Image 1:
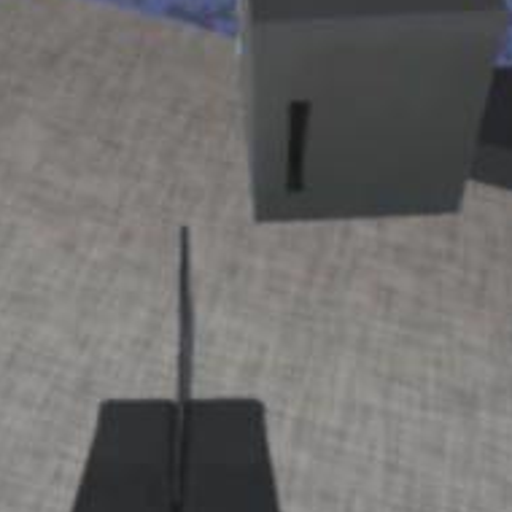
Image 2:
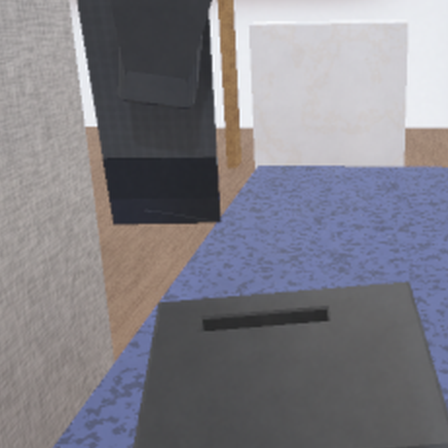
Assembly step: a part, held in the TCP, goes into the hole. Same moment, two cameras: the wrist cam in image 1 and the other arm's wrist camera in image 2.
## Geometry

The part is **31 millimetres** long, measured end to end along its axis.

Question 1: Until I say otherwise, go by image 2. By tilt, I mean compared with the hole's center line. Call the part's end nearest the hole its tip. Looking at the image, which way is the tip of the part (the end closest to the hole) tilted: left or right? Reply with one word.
left
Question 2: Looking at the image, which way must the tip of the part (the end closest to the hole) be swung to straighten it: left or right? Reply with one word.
right
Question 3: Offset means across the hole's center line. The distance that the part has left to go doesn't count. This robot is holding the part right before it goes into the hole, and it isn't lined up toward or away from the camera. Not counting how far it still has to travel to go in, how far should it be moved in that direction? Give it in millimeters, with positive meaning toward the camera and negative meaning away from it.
+15 mm
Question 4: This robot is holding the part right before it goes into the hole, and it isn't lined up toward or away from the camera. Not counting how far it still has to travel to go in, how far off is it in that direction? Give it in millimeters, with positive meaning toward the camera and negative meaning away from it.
-15 mm
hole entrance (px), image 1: (298, 150)
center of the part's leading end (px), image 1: (188, 265)
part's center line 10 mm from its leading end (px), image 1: (186, 339)
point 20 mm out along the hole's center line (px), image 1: (320, 307)
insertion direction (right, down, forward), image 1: [-0.01, -0.68, 0.74]
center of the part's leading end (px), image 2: (167, 222)
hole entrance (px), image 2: (264, 318)
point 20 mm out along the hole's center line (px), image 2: (247, 182)
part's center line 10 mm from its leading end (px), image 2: (160, 156)
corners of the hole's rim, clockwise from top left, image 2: (201, 317), (326, 307), (328, 319), (200, 330)
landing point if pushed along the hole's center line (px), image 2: (175, 258)
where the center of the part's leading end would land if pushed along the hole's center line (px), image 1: (187, 221)
